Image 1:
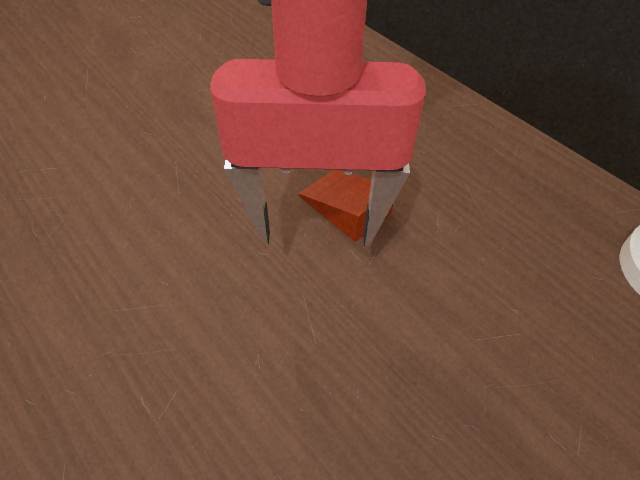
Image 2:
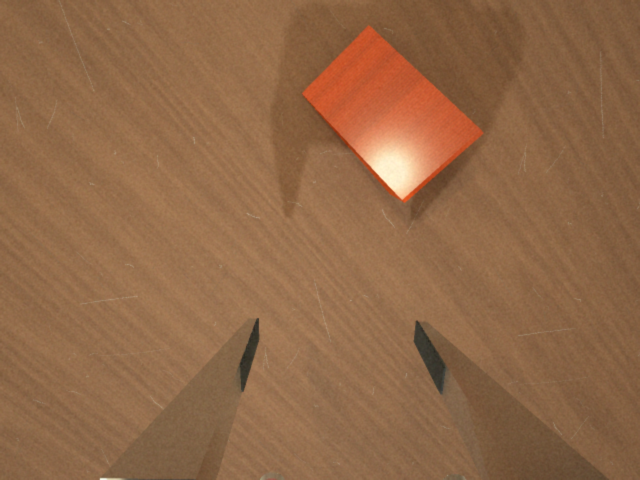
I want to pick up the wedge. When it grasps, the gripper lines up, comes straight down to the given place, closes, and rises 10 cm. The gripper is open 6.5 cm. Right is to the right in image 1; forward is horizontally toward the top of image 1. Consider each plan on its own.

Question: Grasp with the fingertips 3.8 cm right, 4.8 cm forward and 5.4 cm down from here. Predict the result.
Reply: A finger catches its edge, and pushes it aside.

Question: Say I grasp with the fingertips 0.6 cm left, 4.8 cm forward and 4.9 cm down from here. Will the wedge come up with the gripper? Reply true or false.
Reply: false
